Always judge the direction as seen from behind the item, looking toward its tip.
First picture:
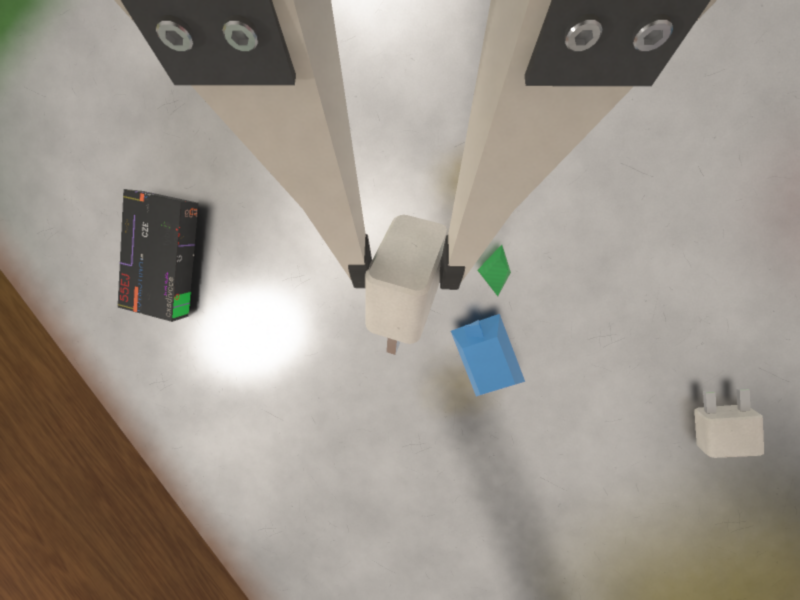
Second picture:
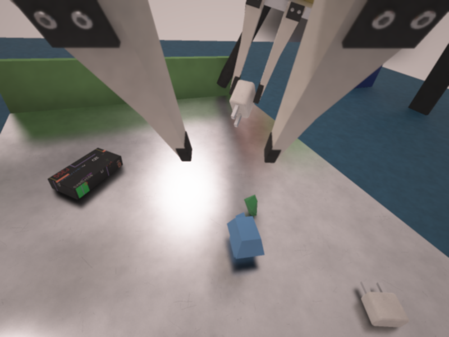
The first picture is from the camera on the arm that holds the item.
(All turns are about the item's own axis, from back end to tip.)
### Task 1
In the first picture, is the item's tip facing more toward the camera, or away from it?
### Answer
Away
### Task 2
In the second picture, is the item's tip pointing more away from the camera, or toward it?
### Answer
Toward
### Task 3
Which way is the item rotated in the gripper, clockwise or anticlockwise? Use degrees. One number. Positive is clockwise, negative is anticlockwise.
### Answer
17
